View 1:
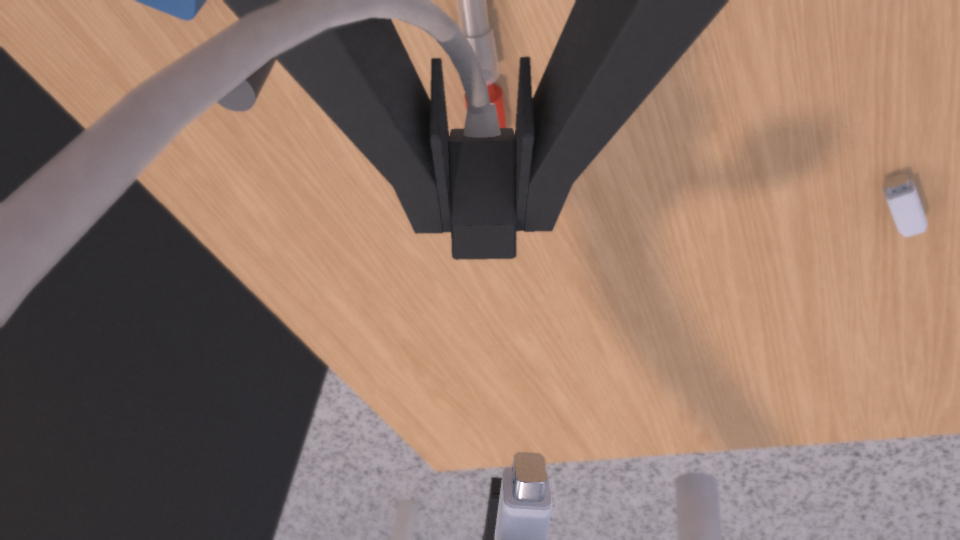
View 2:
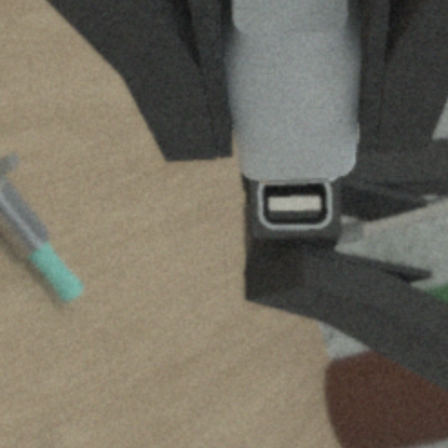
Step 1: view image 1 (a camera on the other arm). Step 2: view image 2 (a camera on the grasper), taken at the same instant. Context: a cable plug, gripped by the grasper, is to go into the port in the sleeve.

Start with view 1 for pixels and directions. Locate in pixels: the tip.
(530, 466)

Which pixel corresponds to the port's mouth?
(484, 247)

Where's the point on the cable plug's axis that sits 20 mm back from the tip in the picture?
(521, 526)

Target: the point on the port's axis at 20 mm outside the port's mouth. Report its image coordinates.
(485, 332)

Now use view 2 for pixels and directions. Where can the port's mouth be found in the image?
(295, 202)

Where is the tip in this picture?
(296, 156)

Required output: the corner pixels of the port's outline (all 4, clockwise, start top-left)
(261, 180), (326, 179), (328, 224), (263, 225)

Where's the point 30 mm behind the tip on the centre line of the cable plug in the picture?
(291, 44)

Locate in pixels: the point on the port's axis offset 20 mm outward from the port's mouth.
(304, 168)

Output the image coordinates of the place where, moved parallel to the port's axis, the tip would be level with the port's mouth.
(271, 260)

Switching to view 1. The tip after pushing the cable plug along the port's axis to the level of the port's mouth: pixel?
(531, 239)

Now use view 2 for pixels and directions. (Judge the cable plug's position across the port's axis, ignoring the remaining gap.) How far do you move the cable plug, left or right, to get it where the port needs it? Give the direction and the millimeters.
1 mm right

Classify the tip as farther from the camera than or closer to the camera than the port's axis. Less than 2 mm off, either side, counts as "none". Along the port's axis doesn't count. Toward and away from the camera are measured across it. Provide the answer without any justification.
Closer

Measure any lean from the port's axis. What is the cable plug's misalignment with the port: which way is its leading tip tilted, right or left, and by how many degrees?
Right, 7 degrees

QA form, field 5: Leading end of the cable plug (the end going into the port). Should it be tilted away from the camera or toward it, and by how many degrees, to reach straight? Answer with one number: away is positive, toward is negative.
5°

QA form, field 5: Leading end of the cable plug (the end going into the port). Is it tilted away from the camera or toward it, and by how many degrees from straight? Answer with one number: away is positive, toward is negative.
-5°

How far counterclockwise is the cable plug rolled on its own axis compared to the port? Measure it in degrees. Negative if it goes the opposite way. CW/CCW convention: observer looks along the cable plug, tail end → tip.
0

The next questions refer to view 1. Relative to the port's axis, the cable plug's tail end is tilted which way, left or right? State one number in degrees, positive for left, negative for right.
6

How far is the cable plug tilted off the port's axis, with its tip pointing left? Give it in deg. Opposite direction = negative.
-6
